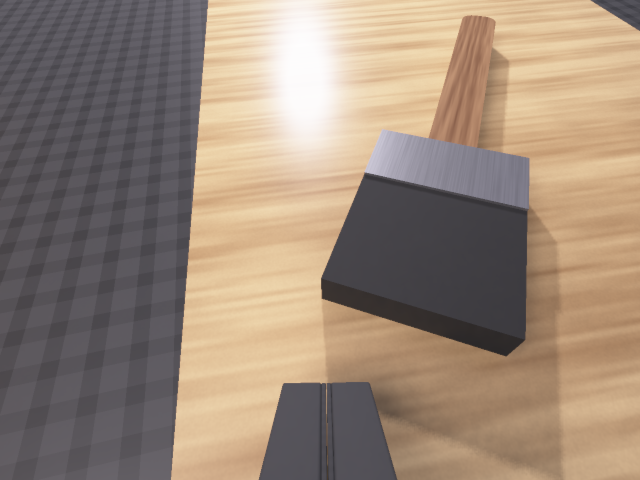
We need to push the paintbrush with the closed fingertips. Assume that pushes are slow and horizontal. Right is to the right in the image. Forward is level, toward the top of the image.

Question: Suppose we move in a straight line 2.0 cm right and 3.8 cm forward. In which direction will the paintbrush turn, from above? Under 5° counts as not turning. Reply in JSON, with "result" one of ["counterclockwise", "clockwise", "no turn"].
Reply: {"result": "no turn"}
